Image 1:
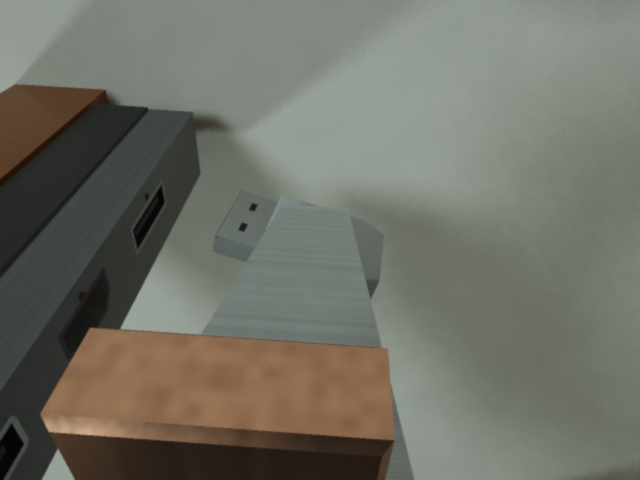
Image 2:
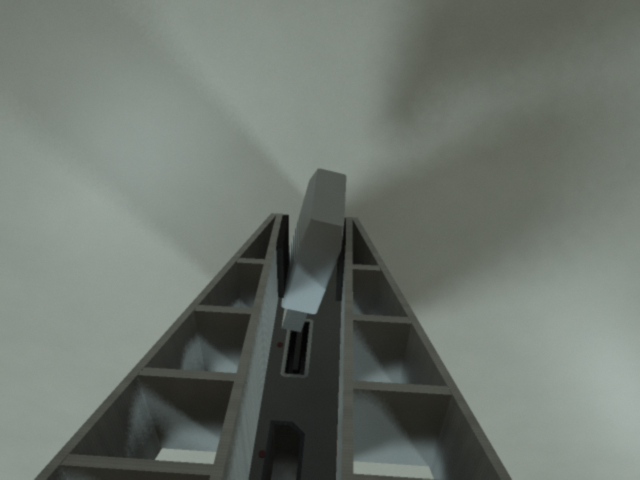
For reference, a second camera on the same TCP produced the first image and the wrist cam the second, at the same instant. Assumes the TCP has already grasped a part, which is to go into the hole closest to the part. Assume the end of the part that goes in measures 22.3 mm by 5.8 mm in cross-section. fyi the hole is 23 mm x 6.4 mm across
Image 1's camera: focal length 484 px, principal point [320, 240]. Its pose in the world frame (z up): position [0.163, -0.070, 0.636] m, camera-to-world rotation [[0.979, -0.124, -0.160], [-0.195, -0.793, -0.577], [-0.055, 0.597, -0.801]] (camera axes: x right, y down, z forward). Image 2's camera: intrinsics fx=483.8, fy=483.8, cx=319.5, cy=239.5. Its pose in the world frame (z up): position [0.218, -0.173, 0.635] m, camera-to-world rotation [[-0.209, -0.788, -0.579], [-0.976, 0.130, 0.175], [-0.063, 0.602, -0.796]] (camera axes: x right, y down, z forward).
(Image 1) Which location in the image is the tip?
[227, 219]

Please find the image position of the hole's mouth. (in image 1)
[150, 215]

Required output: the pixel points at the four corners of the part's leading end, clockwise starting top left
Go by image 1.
[241, 190], [238, 206], [212, 251], [215, 234]

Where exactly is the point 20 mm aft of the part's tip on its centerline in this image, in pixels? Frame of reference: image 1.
[297, 241]

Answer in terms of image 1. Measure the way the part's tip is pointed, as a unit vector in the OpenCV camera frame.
[-0.95, -0.30, -0.03]

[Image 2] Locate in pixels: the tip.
[295, 300]

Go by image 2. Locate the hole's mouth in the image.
[297, 346]

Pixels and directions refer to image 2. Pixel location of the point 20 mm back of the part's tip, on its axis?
[309, 257]

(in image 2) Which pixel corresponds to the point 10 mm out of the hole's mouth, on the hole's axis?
[297, 325]

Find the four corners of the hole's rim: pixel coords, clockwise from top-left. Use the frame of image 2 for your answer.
[292, 320], [310, 321], [304, 375], [284, 373]

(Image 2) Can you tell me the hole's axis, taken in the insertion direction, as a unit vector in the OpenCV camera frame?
[-0.03, 0.80, 0.60]

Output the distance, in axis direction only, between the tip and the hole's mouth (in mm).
21.7

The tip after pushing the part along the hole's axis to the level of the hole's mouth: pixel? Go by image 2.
[295, 347]

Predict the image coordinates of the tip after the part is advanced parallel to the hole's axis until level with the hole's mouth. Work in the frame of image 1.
[148, 214]

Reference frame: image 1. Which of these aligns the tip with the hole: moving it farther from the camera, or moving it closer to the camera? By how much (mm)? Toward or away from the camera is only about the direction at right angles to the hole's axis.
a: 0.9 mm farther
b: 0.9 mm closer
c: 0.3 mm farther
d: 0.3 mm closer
a

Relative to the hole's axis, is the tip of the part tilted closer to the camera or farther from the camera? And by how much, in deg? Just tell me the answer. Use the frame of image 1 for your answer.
2° closer

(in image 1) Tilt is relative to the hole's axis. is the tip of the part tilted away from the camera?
no

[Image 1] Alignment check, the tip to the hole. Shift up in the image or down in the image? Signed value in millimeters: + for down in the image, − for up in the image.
0.3
